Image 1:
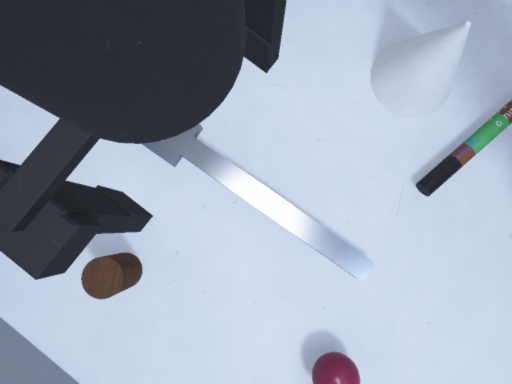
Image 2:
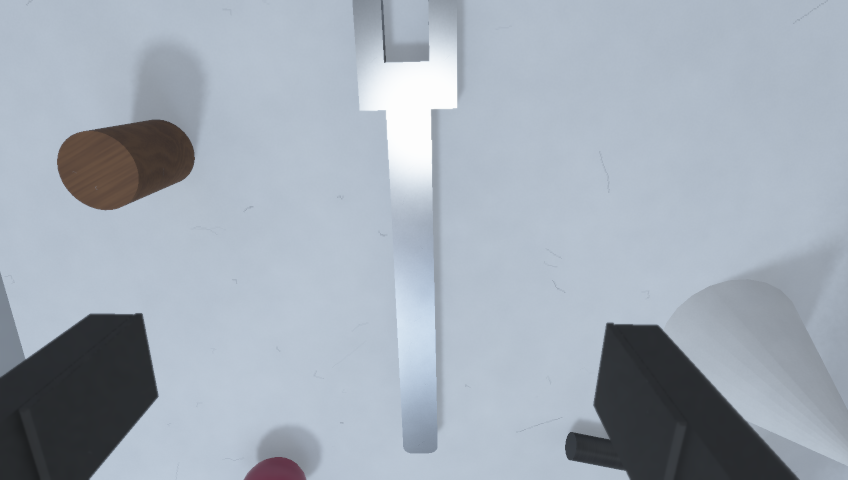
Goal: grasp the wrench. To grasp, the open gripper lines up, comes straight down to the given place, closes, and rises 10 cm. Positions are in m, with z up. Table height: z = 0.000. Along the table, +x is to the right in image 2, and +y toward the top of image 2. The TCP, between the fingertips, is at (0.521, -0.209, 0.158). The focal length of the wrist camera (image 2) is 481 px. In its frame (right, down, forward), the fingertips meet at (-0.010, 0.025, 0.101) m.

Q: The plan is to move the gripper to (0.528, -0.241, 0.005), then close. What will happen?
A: It's held firmly, and lifts cleanly.

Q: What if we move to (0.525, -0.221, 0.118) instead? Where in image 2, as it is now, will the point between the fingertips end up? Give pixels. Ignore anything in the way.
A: (403, 318)

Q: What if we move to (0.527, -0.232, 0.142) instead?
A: (409, 401)

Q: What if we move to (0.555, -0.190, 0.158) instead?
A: (543, 276)

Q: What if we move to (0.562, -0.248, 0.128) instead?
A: (528, 414)
